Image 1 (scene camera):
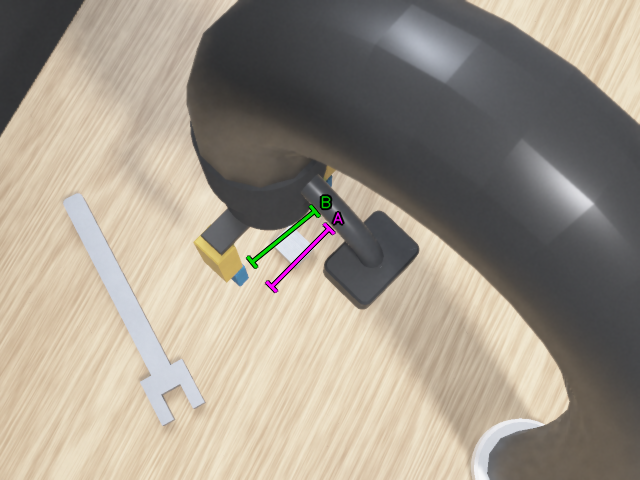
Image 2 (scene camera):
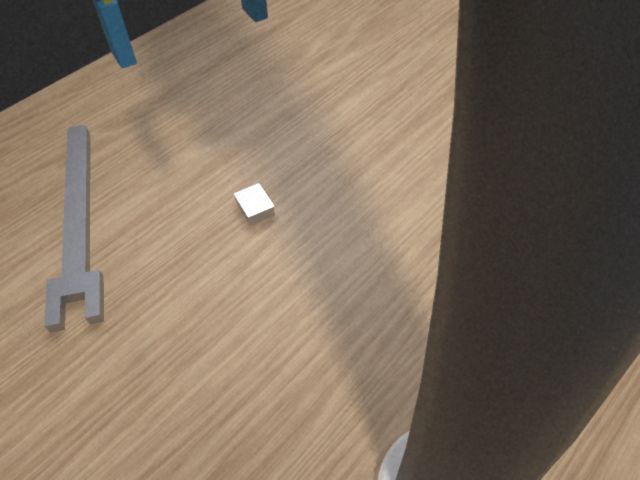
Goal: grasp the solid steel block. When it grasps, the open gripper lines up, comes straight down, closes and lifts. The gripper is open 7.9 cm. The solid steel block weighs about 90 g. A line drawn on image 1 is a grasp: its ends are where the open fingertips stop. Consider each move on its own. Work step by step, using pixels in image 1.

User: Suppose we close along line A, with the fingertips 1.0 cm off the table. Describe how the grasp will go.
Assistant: Open fingertips: [271, 286] and [329, 228]
Way in: clear.
The fingers overlap it by 0.4 cm from their tips.
Width at the pads: 2.5 cm
Once gripped, the pads press on it head-on.
Weight: about 90 g
Center of mass: [293, 247], 1.2 cm horizontally from the middle of where it's gripped
The pads can hold that.
Answer: It's held firmly, and lifts cleanly.

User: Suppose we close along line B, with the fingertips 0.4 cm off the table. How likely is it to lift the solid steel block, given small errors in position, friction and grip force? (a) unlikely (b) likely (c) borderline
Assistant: Open fingertips: [252, 262] and [314, 211]
Way in: clear.
The fingers overlap it by 1.0 cm from their tips.
Width at the pads: 2.6 cm
Once gripped, the pads press on it head-on.
Weight: about 90 g
Center of mass: [293, 247], 1.3 cm horizontally from the middle of where it's gripped
The pads can hold that.
Answer: b
